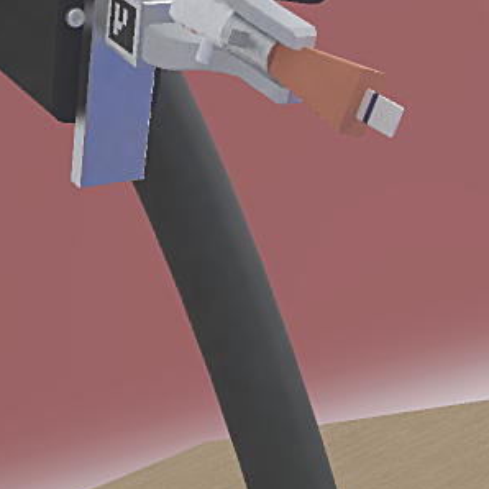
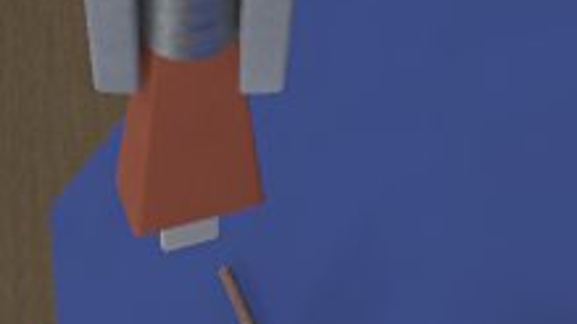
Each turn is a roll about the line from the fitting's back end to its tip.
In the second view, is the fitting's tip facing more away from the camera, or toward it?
Away
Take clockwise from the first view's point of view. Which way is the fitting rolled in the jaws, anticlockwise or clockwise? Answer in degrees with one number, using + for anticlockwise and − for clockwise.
-17.3
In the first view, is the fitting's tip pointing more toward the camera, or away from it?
Toward
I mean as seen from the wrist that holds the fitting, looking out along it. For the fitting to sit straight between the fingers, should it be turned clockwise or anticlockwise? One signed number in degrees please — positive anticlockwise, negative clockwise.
-17.3
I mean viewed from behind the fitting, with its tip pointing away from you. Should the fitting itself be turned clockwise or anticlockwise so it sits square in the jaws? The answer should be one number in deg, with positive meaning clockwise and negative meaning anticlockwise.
17.3
